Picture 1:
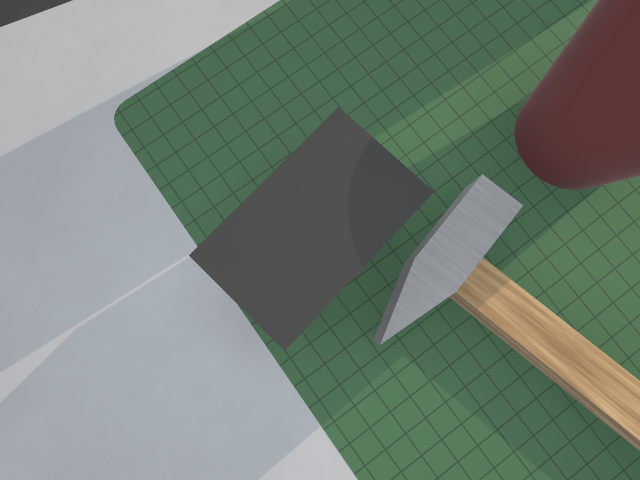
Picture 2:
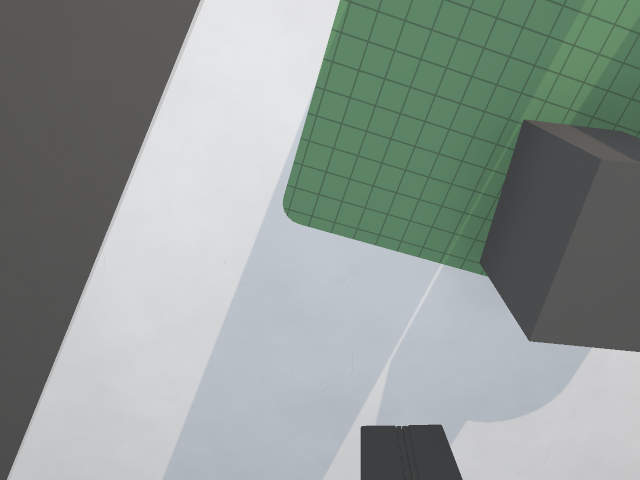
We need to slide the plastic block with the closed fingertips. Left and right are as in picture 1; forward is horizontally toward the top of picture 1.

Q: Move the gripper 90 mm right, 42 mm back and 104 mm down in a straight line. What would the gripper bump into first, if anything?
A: The plastic block
